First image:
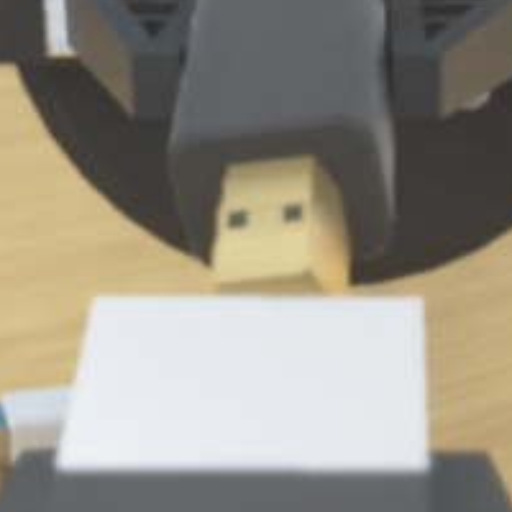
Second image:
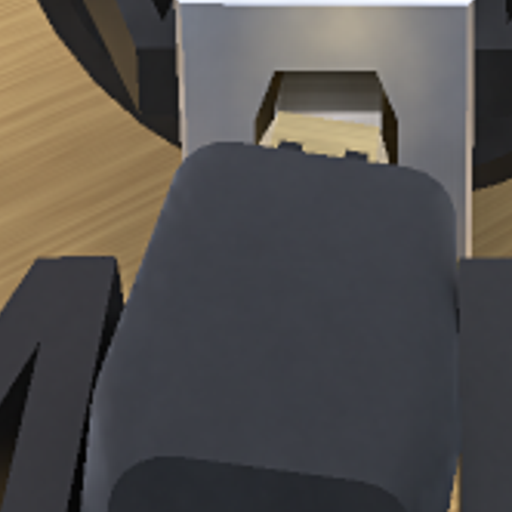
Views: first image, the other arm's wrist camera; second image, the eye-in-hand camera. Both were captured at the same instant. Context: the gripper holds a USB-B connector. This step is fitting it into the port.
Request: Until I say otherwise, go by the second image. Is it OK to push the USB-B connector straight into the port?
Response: Not yet. Turn the USB-B connector 9 degrees anticlockwise, as seen from its tail end. Then guide it straight in.
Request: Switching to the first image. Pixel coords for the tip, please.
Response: (271, 320)
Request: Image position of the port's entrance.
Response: (266, 406)
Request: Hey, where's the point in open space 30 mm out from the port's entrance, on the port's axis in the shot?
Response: (290, 117)
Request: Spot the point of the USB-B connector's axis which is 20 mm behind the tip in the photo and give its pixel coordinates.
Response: (287, 136)
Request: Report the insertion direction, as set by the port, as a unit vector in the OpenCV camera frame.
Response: [0.00, 0.67, -0.74]
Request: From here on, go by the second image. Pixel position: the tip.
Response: (320, 178)
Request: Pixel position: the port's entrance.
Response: (326, 133)
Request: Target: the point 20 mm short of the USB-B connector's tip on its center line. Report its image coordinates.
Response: (294, 333)
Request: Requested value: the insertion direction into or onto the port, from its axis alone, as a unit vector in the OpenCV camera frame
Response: [-0.02, -0.34, 0.94]
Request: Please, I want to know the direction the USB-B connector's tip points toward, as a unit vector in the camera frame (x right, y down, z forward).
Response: [-0.02, -0.34, 0.94]
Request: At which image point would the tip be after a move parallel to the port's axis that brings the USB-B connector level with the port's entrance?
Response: (327, 133)
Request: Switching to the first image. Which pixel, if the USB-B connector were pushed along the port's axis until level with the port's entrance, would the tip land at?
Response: (264, 405)
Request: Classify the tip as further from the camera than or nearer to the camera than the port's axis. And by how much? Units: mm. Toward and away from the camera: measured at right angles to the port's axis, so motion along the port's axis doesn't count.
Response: 0 mm
